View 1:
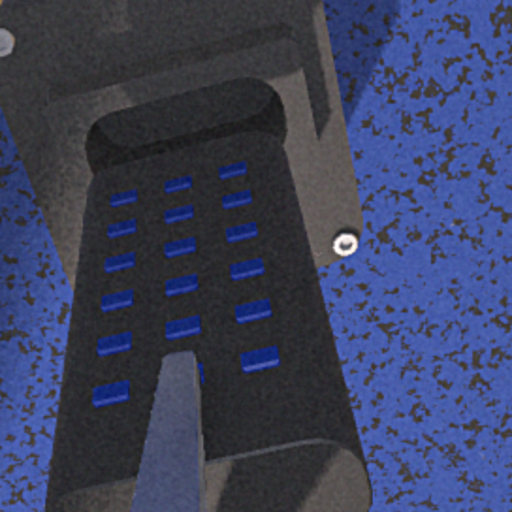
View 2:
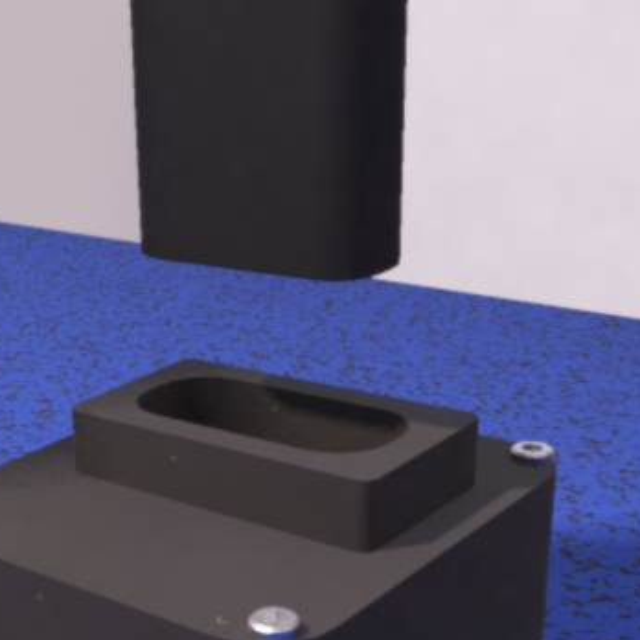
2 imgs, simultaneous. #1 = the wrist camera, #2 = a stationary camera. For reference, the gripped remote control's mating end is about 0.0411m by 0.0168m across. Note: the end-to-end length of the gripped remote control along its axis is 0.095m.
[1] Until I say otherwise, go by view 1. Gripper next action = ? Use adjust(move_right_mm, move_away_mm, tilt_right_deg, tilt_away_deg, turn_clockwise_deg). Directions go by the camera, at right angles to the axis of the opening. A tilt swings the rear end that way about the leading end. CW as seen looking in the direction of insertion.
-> adjust(0.1, 0.0, 0, 0, 0)

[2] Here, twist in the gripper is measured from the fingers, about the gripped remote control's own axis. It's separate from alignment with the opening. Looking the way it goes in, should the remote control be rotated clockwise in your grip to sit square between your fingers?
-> Yes

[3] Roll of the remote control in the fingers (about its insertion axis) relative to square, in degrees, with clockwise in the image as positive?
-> -3.9°
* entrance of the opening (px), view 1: (185, 139)
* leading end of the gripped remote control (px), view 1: (188, 186)
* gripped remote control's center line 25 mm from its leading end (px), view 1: (191, 245)
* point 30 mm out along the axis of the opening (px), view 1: (189, 198)
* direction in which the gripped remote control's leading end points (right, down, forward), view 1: [-0.02, -0.57, 0.82]
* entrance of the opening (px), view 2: (266, 411)
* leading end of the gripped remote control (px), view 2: (264, 257)
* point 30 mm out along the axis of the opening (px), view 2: (264, 219)
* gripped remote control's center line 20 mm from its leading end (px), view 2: (263, 119)
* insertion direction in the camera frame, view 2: [0.08, 0.92, 0.39]
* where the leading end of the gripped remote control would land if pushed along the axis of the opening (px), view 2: (266, 411)
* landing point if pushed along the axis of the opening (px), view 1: (185, 139)

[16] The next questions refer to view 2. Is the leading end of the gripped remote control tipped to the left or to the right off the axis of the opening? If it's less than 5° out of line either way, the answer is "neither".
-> neither
